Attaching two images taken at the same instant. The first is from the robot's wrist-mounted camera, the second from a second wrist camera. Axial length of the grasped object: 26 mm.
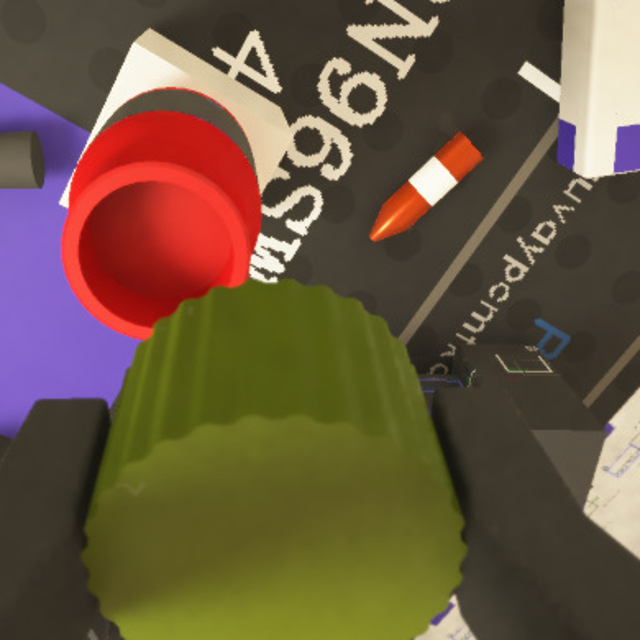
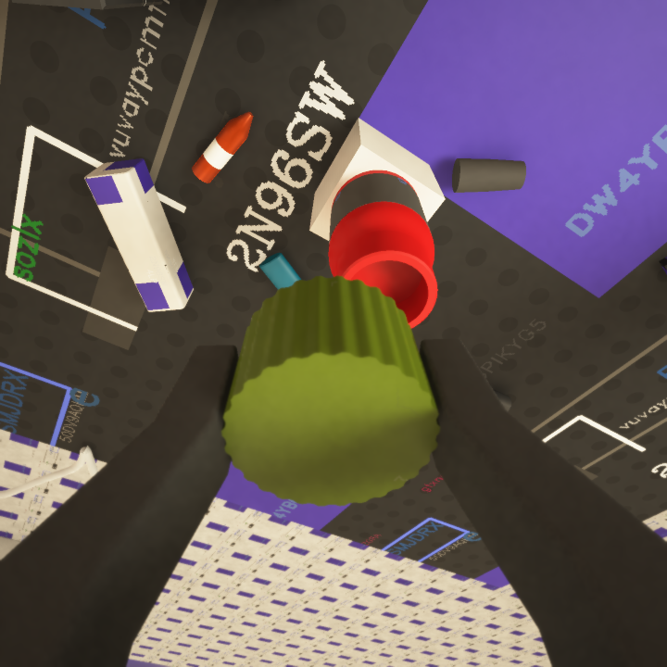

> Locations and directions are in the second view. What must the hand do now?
Tilt the grasped object's rear end 3 deg to the left and 5 deg further from the camera, pivoting on its leading end. Shift the grasped object 15 mm to the right and 10 mm further from the camera. Then guide it straight on.
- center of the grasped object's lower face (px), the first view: (271, 412)
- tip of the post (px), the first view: (156, 258)
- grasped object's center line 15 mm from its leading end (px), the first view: (273, 491)
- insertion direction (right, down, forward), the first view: [-0.07, -0.47, 0.88]
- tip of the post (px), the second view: (386, 297)
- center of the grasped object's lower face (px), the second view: (329, 351)
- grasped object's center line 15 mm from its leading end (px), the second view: (330, 396)
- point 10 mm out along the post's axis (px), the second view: (389, 316)
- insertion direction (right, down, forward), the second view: [0.02, -0.62, 0.78]
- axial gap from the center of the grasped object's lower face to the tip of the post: 35 mm
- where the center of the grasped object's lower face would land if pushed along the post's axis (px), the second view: (332, 271)
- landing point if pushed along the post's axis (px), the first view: (258, 304)
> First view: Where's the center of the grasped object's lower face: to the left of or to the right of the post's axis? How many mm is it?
17 mm right
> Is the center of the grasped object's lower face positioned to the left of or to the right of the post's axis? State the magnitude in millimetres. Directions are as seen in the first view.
17 mm right
